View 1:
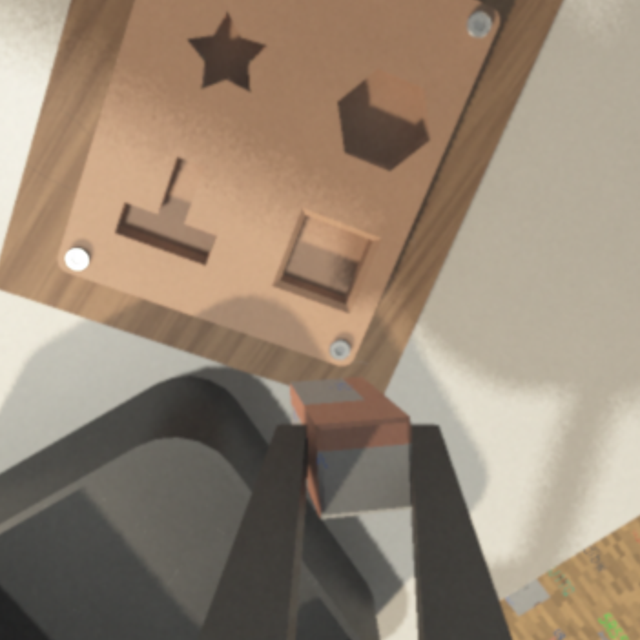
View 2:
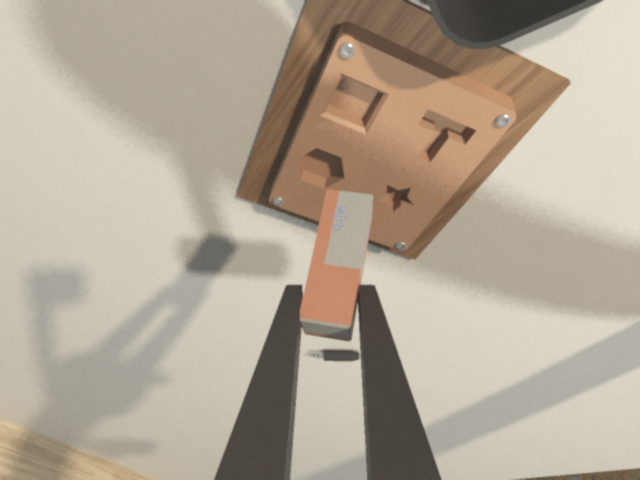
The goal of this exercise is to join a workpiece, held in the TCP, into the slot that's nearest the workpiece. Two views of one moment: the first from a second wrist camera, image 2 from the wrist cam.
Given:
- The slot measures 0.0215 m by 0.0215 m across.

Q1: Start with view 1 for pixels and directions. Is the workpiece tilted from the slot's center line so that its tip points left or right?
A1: Left
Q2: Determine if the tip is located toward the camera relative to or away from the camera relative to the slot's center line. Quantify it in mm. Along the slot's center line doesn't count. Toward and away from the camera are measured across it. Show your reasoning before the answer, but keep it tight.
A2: View 1: tip at (327, 415), slot at (326, 262)
View 2: tip at (350, 202), slot at (353, 105)
Let g be the gap along the axis, d the offset away from view 1's camera, and s the offset to the right in view 1
s ≈ -5.5 mm
In view 1 it looks 32.6 mm out along the axis: 0.29 g + 0.96 d + 0.03 s = 32.6
In view 2 it looks 33.1 mm out along the axis: 0.53 g - 0.83 d + 0.17 s = 33.1
Solving: g = 79.9 mm, d = 10.0 mm
Answer: Away, 10.0 mm
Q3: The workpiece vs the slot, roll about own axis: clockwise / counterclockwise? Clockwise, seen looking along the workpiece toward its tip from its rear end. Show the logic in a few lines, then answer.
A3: Across its tip, its midline runs from (294, 417) to (360, 412)
Matched to the slot, that would run from (296, 404) to (358, 425)
So it's rolled about 23° counterclockwise
Answer: Counterclockwise
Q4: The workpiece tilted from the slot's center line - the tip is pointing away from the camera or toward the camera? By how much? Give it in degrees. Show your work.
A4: Tip at (327, 415)
30 mm back along its center line: (349, 445)
If it were straight, that would be at (336, 486)
The difference has a component of 35.7 px toward the camera
At about 4.71 px/mm, that's 35.7 / 4.71 = 7.6 mm
Its rear end leans asin(7.6 / 30) = 15° that way, so its tip points away from the camera
Answer: Away, 15°
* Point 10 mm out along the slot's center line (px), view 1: (328, 272)
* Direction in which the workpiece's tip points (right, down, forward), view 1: [-0.18, -0.11, 0.98]
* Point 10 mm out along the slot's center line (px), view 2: (352, 116)
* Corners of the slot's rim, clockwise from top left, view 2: (341, 77), (383, 95), (364, 130), (324, 114)
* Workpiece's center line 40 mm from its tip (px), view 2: (330, 308)
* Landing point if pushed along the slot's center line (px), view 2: (363, 85)
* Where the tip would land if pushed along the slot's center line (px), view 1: (313, 297)
